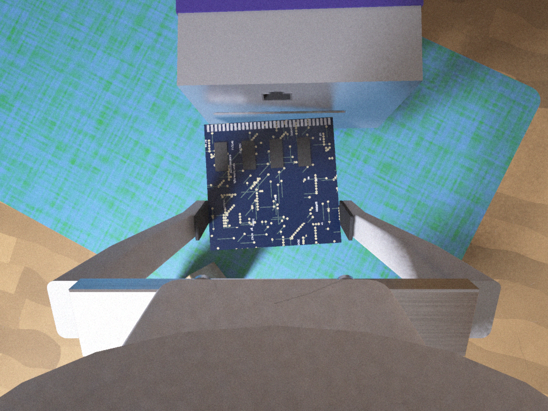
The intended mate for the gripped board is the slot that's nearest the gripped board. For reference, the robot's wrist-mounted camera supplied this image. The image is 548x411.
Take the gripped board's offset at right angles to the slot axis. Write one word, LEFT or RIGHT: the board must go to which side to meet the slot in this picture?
RIGHT
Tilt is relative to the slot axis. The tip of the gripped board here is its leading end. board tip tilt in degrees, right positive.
-3.4
